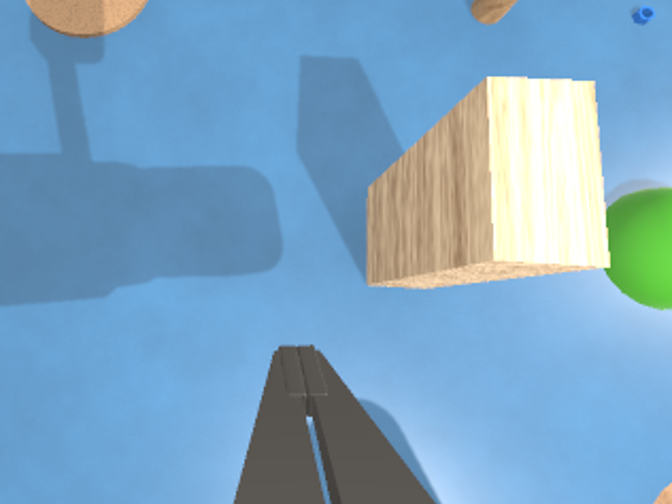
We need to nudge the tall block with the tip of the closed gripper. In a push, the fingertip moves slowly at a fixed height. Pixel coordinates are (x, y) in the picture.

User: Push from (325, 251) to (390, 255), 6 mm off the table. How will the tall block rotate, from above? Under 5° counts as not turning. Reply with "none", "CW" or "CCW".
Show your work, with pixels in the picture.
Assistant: In the picture, it goes mostly right.
The center of mass is at (446, 213). Projected to the push's height, it's at (399, 235).
The push's line passes below the center of mass.
Pushing right, below the center of mass, turns it counterclockwise.
Answer: CCW
